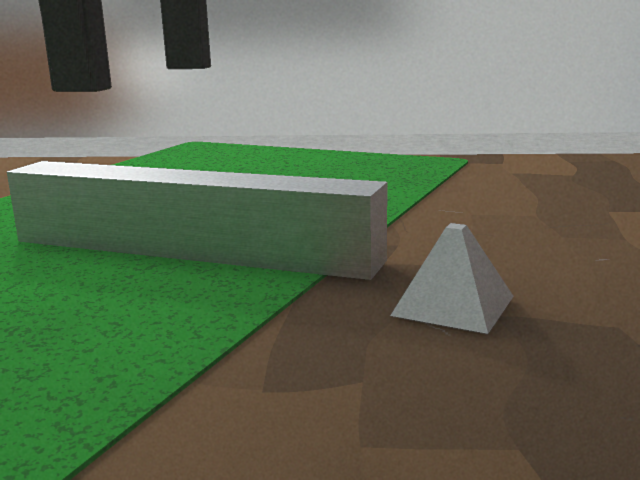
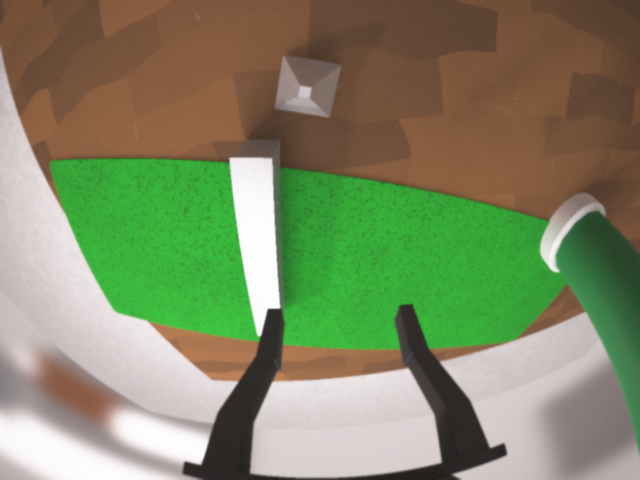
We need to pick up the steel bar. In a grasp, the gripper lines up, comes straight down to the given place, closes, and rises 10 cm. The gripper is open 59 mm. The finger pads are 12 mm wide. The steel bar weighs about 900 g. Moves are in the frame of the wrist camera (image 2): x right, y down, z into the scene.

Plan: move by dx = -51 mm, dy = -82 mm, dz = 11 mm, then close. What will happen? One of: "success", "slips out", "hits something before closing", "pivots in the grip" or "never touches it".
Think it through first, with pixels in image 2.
Open fingertips: (201, 168) and (299, 161)
Their height above the table: 17 mm
Way in: clear.
The fingers overlap it by 15 mm from their tips.
Width at the pads: 22 mm
Once gripped, the pads press on it head-on.
Weight: about 900 g
Center of mass: (264, 258), 73 mm horizontally from the middle of where it's gripped
That's more twist than the pads can resist.
Answer: pivots in the grip

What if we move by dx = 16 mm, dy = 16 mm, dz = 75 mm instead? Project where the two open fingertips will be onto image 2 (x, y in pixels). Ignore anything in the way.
(315, 309) and (388, 306)

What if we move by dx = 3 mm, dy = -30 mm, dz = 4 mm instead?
(290, 257) and (401, 255)

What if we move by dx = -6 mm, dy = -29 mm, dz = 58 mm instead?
(285, 254) and (367, 253)

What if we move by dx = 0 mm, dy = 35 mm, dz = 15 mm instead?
(288, 362) and (386, 359)

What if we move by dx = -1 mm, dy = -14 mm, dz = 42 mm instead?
(290, 277) and (378, 275)

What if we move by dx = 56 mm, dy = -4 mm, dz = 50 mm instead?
(373, 289) and (448, 285)

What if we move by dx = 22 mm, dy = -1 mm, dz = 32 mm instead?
(325, 300) and (415, 295)

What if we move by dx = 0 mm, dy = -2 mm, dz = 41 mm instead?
(291, 295) and (379, 293)
